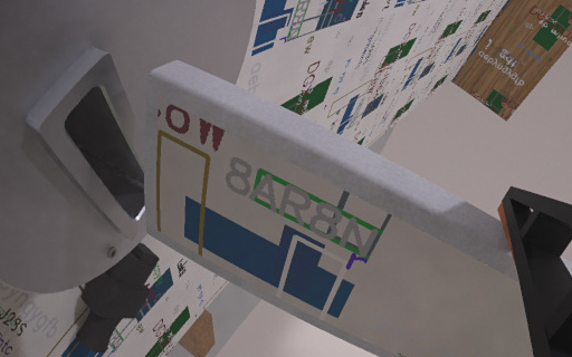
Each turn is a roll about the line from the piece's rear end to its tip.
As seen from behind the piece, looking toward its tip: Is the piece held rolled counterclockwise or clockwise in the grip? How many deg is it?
Counterclockwise, 12.5°

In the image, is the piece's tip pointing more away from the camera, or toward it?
Away
